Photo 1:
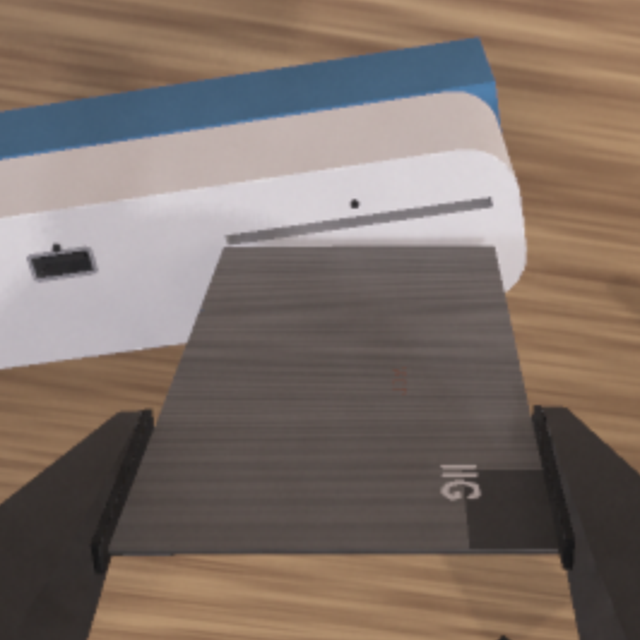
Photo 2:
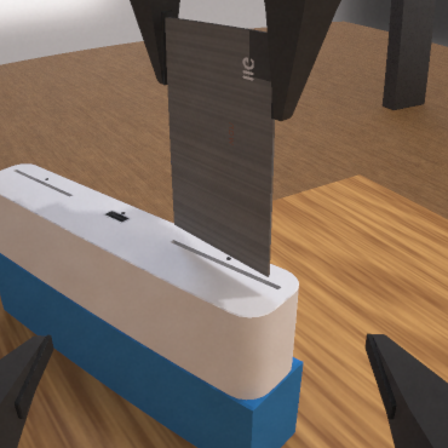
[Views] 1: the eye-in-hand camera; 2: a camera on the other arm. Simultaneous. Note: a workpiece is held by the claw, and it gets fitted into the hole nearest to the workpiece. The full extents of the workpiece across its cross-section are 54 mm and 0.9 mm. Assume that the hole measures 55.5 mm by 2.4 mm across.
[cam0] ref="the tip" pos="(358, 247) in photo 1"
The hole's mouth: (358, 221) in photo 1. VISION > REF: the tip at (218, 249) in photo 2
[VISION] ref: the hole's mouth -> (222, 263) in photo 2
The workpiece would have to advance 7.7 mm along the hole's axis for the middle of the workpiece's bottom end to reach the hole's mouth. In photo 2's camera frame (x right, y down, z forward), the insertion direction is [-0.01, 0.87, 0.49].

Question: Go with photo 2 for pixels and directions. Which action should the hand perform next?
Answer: Roll the workpiece 8.4° counterclockwise, as seen from its tail end. Move the workpiece 2 mm right and 2 mm to the far side. Then push it straight in.
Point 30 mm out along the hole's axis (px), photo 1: (353, 288)
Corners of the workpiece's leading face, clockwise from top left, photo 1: (230, 246), (487, 244), (487, 248), (230, 250)
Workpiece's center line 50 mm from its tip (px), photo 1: (347, 386)
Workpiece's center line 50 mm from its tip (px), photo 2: (216, 125)
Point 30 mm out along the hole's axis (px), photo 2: (222, 195)
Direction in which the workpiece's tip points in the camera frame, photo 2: [0.00, 0.87, 0.48]
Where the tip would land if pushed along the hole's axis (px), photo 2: (218, 265)
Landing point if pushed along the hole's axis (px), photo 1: (360, 231)
